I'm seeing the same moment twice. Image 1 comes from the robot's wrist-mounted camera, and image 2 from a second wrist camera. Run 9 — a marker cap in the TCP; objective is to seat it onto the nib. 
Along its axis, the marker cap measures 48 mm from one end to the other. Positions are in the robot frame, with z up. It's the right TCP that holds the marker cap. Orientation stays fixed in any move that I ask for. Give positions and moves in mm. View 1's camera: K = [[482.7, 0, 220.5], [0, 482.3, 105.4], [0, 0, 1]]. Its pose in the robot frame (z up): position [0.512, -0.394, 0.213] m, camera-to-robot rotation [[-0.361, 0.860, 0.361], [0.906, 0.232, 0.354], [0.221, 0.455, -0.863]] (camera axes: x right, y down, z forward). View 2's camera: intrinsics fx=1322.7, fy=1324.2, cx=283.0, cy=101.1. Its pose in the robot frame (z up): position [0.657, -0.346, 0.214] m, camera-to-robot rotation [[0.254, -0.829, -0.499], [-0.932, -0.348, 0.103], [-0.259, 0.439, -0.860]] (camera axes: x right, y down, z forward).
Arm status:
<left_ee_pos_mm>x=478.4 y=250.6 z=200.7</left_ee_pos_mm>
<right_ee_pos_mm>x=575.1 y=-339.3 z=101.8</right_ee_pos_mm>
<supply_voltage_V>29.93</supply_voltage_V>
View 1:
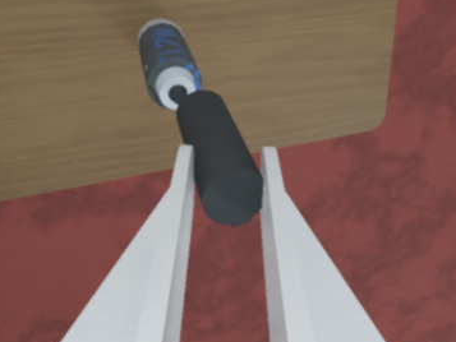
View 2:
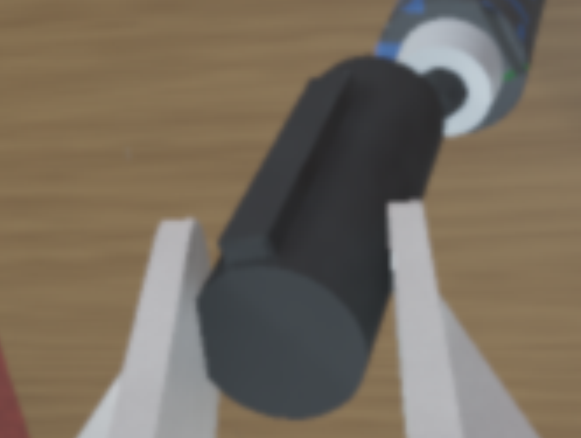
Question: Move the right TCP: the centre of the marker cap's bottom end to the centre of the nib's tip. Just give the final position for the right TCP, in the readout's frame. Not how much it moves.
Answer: x=575.5 y=-345.8 z=94.7
